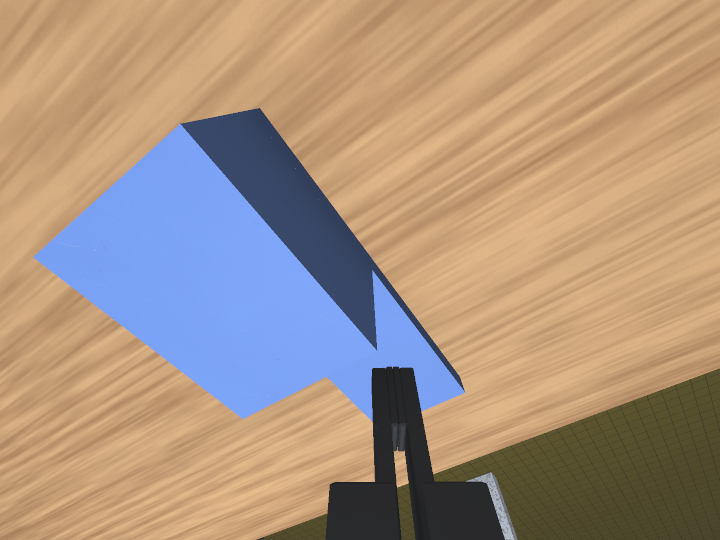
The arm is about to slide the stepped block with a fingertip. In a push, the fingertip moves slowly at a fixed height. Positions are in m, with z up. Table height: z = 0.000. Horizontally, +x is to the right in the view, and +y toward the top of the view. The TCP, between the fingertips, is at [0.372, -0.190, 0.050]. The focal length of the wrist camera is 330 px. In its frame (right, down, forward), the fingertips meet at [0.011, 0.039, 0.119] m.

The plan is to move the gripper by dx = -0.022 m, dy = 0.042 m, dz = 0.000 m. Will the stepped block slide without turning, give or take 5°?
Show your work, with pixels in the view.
The push goes from [391, 378] to [323, 278].
In the view, it goes mostly up.
The center of mass is at [282, 281]. Projected to the push's height, it's at [267, 319].
The push's line passes right of the center of mass.
Pushing up, right of the center of mass, turns it counterclockwise.
Answer: No

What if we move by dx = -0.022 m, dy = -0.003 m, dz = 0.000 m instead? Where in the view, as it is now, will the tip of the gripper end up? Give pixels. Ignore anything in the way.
[330, 384]

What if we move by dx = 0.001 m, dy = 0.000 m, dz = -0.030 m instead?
[388, 325]

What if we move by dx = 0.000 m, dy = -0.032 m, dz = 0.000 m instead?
[388, 434]

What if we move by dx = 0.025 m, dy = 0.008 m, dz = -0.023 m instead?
[449, 322]
